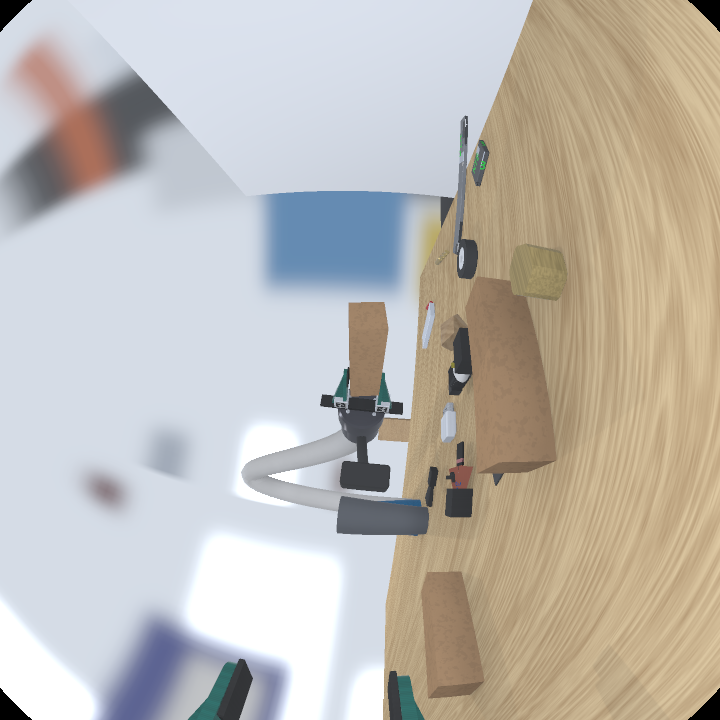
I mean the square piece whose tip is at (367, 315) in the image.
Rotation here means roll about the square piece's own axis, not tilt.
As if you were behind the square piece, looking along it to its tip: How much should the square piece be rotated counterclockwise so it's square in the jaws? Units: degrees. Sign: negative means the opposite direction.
9
